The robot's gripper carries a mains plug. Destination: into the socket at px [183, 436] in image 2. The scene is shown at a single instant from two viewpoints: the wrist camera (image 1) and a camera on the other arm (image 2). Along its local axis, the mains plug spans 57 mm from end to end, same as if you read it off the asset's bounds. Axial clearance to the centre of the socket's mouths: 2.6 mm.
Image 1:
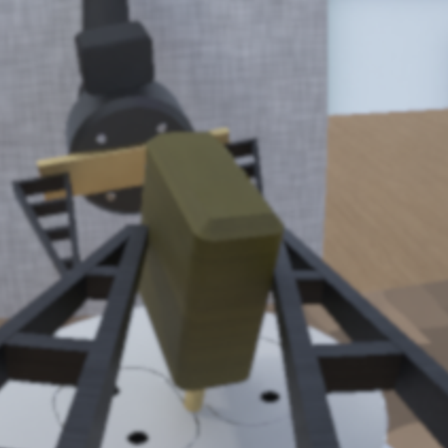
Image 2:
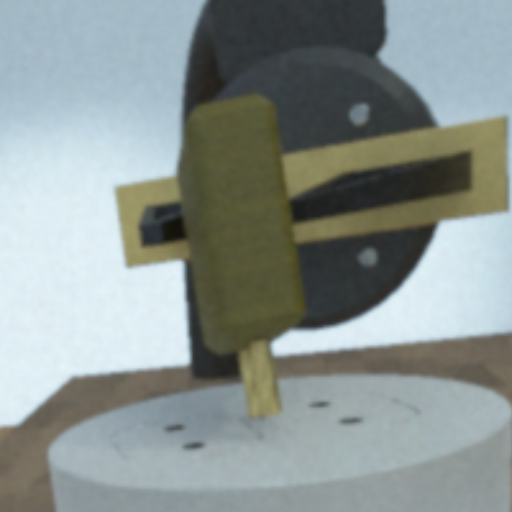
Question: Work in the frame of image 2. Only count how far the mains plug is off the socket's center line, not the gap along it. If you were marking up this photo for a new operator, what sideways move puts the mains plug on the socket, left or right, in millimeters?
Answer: Left, 17.2 mm
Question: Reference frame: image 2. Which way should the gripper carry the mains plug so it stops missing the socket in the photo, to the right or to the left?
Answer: It should carry it to the left.
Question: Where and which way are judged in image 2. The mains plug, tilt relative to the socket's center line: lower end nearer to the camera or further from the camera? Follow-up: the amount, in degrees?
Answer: 12.4° nearer
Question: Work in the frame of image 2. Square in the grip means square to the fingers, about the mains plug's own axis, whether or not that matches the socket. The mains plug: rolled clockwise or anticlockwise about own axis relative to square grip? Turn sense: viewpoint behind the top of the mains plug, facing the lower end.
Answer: anticlockwise
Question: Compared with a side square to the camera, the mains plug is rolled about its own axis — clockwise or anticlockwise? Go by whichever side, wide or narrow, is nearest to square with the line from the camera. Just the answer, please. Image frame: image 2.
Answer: anticlockwise
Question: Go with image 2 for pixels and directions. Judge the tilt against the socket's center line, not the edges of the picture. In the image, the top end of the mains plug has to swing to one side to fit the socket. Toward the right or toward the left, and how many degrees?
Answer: Toward the right, 4.7°
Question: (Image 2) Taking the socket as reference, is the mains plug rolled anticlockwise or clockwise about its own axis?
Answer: clockwise
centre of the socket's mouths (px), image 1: [250, 376]
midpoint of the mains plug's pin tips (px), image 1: [181, 377]
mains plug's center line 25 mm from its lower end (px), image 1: [192, 300]
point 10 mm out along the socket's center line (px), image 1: [251, 343]
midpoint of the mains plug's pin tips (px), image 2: [265, 416]
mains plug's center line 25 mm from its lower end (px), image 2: [245, 293]
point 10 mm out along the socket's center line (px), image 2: [178, 389]
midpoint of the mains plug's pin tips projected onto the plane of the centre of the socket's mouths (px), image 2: [266, 428]
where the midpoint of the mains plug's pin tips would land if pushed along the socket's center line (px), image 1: [181, 386]
